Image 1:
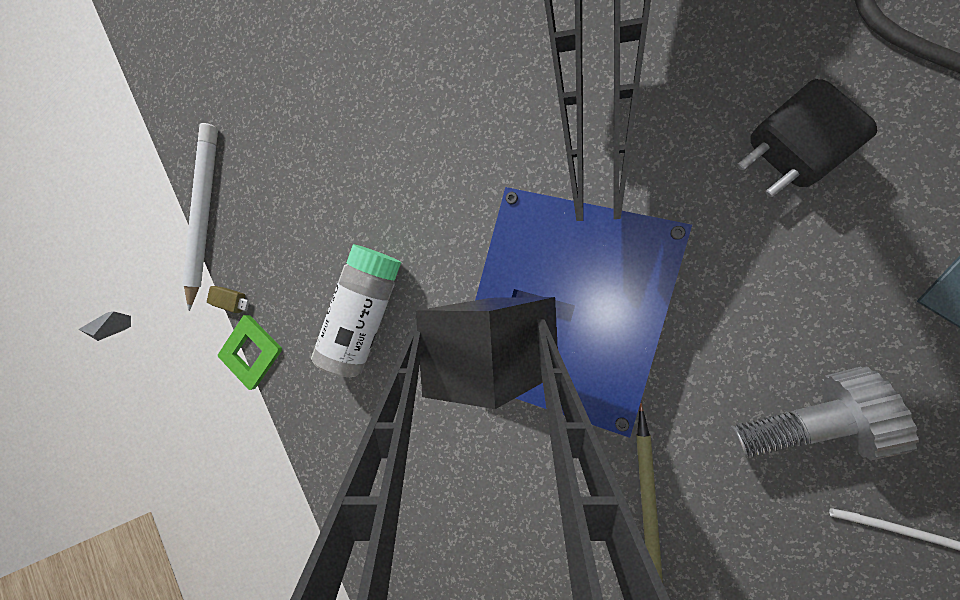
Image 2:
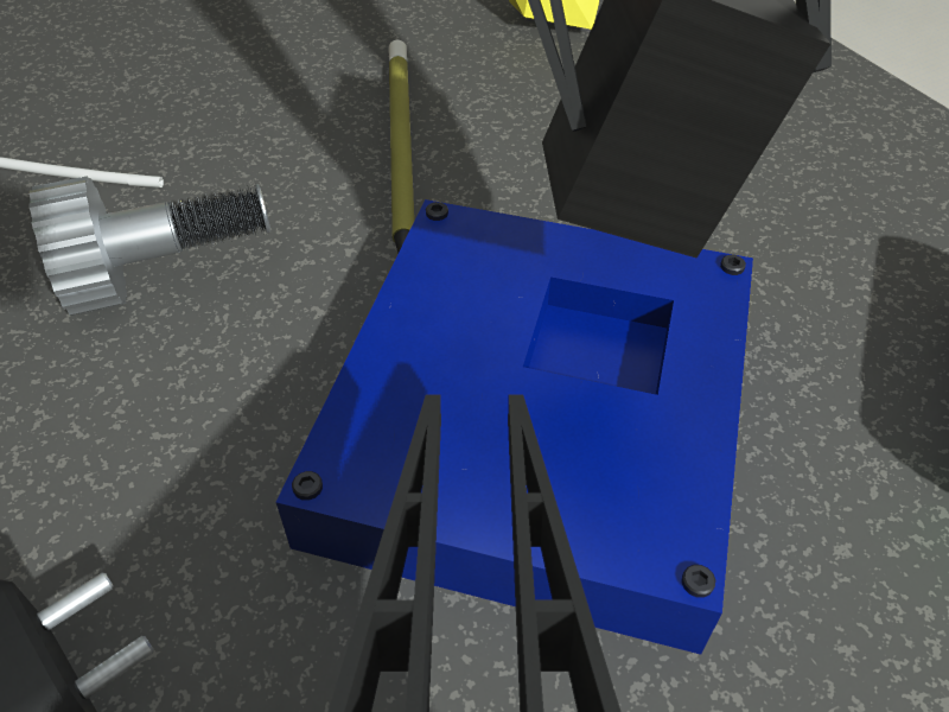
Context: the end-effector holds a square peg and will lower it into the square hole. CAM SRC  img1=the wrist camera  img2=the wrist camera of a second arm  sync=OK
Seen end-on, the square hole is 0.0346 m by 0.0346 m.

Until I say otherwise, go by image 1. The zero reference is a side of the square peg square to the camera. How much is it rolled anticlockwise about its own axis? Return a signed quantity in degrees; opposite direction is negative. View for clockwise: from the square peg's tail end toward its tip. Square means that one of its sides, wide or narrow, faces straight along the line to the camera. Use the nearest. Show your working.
Across its tip, its midline runs from (521, 297) to (525, 370)
Square to the camera, that would run from (511, 299) to (535, 369)
So it's rolled about 18° clockwise
Answer: -18
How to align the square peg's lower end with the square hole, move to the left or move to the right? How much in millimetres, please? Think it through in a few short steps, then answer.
Tip at (523, 334), square hole at (535, 327)
Gap along the axis ≈ 43.6 mm
Pushed straight in, it lands at (538, 329)
Its miss has a component of 2.7 px to the right
Scale that way ≈ 1.83 px/mm
Offset = 2.7 / 1.83 = 1.5 mm
Answer: 1.5 mm left
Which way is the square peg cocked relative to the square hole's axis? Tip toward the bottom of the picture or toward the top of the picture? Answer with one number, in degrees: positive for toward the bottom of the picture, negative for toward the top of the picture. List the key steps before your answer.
Tip at (523, 334)
50 mm back along its center line: (453, 357)
If it were straight, that would be at (495, 342)
The difference has a component of 17.1 px toward the bottom of the picture
At about 2.9 px/mm, that's 17.1 / 2.9 = 5.9 mm
Its tail end leans asin(5.9 / 50) = 7° that way, so its tip points toward the top of the picture
Answer: -7
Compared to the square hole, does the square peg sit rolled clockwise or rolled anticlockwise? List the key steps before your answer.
Across its tip, its midline runs from (521, 297) to (525, 370)
Matched to the square hole, that would run from (530, 298) to (516, 368)
So it's rolled about 16° anticlockwise
Answer: Anticlockwise
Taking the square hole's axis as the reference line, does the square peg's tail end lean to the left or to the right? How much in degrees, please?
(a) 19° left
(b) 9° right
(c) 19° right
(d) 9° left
a
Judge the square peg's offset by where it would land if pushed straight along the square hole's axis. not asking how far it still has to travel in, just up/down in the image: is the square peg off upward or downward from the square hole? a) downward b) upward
a
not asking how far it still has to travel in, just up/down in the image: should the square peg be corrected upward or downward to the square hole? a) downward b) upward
b
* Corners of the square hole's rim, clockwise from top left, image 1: (513, 288), (575, 305), (557, 367), (497, 348)
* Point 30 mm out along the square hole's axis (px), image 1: (525, 329)
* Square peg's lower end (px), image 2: (616, 197)
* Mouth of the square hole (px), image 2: (601, 332)
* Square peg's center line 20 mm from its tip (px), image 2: (656, 120)
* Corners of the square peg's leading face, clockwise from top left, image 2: (541, 142), (665, 179), (696, 258), (557, 219)
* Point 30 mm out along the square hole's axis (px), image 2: (615, 246)
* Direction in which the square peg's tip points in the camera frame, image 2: [-0.33, 0.71, 0.62]
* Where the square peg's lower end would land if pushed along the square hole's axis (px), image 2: (594, 328)
